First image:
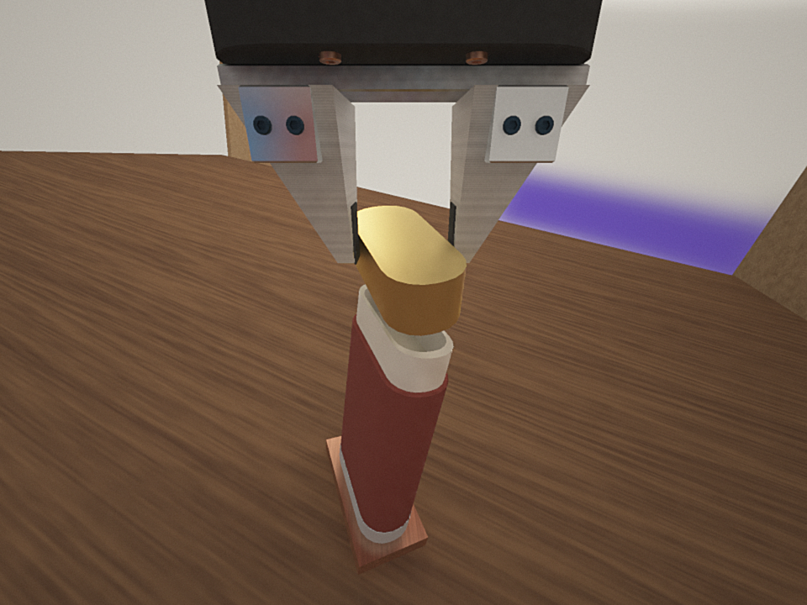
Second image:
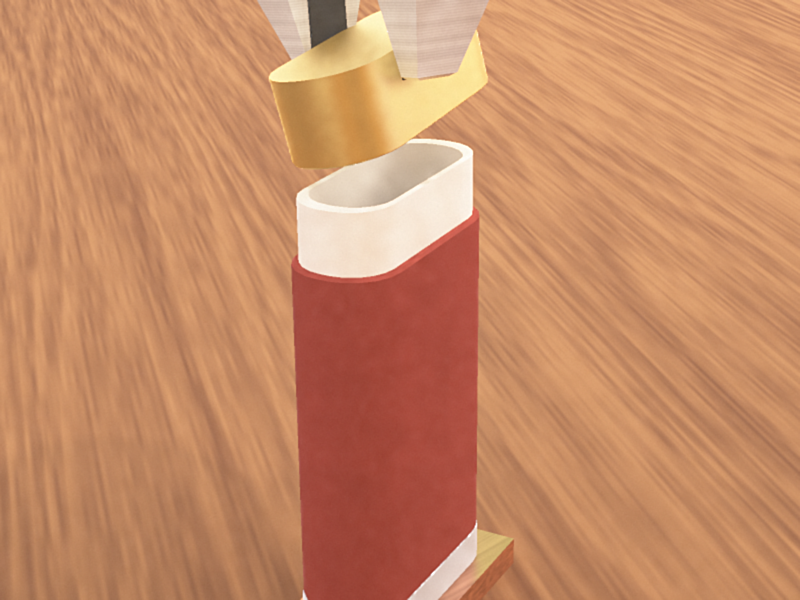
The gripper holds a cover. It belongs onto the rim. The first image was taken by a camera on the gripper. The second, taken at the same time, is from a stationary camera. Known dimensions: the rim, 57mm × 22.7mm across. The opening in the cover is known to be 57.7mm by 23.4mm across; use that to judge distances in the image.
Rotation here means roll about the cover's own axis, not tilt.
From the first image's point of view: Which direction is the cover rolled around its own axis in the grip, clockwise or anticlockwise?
anticlockwise
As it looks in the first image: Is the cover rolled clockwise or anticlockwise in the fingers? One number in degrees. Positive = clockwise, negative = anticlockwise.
-21.0
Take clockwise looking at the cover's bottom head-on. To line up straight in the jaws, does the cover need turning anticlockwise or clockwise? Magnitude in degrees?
21.0 degrees anticlockwise
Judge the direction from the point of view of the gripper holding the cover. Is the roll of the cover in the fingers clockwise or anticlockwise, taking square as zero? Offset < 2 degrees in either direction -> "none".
anticlockwise
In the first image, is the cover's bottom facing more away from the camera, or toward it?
away
